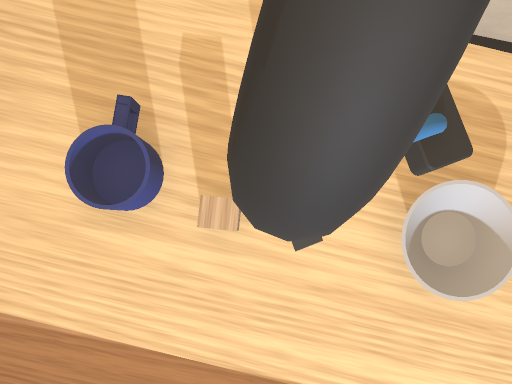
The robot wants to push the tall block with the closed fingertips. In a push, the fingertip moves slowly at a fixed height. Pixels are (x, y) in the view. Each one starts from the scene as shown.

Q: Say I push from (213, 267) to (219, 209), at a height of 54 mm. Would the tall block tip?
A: Yes

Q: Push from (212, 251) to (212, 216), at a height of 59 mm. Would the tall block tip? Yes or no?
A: Yes
